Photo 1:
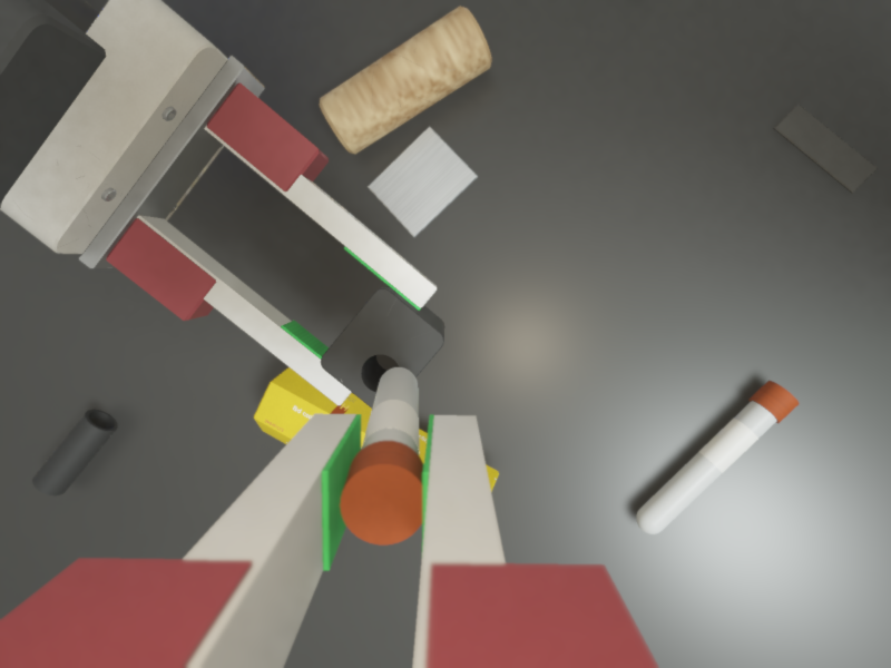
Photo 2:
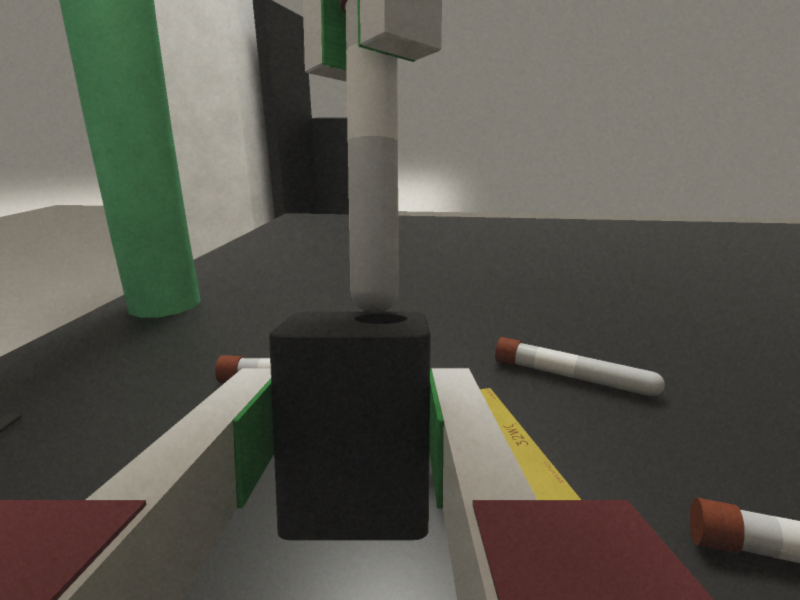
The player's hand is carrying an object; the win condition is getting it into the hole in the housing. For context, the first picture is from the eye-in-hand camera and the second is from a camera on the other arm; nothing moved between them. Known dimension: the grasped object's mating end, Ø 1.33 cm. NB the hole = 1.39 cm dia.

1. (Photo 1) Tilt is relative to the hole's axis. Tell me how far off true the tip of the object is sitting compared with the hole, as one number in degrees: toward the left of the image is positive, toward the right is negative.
3°
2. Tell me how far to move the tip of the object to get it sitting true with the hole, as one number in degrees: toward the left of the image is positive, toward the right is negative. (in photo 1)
-3°
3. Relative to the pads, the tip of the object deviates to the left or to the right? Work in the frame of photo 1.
left
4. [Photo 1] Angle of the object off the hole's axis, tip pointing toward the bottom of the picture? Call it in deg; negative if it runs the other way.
-2
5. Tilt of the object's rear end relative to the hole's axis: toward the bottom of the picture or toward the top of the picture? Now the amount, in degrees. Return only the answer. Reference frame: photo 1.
down, 2°
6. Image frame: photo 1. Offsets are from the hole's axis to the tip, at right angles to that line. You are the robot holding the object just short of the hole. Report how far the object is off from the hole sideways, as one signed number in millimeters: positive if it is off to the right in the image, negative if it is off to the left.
+6.5 mm
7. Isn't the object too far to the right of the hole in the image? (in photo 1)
Yes
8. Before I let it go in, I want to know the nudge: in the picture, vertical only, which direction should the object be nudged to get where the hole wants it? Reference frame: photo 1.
Up
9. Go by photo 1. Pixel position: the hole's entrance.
(380, 373)
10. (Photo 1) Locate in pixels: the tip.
(398, 381)
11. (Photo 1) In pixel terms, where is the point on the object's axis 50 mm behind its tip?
(393, 428)
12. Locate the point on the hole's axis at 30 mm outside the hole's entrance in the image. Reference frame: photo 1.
(368, 393)
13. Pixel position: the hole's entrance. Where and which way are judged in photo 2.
(380, 318)
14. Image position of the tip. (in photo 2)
(374, 313)
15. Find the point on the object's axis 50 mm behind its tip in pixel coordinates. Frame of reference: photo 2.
(372, 126)
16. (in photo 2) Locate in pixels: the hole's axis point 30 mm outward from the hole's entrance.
(380, 201)
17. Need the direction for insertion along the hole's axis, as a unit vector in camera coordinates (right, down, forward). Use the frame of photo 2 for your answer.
[0.00, 0.99, 0.15]
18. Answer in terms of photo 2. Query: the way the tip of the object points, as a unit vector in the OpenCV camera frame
[0.01, 1.00, 0.08]
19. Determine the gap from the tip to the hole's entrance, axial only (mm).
0.2 mm
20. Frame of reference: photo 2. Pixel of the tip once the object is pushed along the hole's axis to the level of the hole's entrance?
(374, 313)
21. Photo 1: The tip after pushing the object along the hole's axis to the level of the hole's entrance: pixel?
(399, 381)
